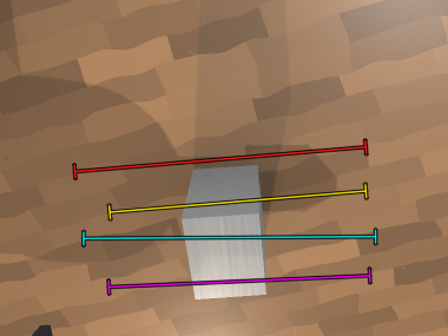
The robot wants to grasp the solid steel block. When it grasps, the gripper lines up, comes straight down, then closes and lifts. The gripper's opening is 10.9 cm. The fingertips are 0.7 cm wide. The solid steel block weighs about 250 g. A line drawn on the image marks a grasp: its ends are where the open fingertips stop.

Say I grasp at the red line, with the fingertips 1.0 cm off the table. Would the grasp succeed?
No
